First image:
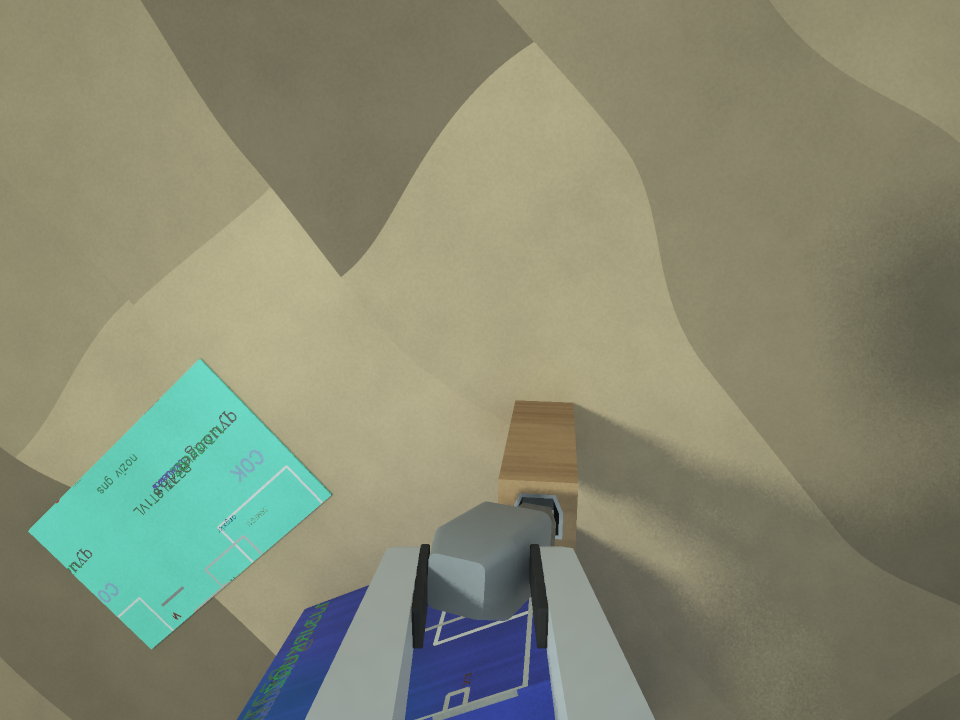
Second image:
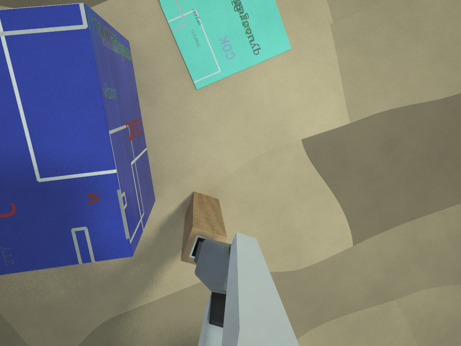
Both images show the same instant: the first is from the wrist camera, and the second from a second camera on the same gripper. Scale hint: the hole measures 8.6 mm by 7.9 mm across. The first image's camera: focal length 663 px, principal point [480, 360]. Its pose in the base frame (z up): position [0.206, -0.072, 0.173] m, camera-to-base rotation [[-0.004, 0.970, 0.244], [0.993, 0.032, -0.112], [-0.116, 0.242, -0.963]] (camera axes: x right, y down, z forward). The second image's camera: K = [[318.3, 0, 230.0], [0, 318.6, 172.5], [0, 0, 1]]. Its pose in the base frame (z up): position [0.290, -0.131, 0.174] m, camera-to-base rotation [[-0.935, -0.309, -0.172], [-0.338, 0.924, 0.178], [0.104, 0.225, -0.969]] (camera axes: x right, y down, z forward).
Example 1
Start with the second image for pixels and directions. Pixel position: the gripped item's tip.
[204, 252]
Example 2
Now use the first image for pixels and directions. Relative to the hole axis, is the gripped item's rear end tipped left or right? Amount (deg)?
18.5° left
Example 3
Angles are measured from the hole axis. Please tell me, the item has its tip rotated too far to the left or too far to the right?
Too far to the right.
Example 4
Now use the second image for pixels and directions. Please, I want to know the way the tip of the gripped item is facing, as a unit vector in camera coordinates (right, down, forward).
[-0.37, 0.02, 0.93]
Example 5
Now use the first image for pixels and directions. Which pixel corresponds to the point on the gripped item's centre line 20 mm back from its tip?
[495, 554]
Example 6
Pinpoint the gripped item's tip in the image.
[536, 523]
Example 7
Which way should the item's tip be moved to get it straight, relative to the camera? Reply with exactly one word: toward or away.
toward
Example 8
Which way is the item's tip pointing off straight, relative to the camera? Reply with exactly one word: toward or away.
away
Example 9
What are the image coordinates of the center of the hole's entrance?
[537, 516]
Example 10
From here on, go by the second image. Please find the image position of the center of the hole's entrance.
[203, 249]
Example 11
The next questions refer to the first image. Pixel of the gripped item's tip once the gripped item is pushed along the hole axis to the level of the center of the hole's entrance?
[537, 514]
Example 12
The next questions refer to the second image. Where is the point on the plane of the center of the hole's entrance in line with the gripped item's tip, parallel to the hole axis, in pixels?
[204, 249]
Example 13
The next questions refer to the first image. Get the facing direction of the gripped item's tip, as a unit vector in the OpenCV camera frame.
[0.42, -0.04, 0.91]
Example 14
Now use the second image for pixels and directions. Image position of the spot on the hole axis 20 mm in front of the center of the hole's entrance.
[205, 274]
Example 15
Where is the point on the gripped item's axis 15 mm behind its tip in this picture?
[217, 261]
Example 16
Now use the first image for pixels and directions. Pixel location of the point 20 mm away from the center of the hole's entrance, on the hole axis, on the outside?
[533, 571]
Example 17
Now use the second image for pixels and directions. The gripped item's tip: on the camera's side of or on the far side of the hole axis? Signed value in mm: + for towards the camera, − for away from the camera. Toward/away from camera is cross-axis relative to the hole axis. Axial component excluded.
-0.1
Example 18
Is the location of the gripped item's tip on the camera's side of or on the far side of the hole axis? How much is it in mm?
0.1 mm to the far side
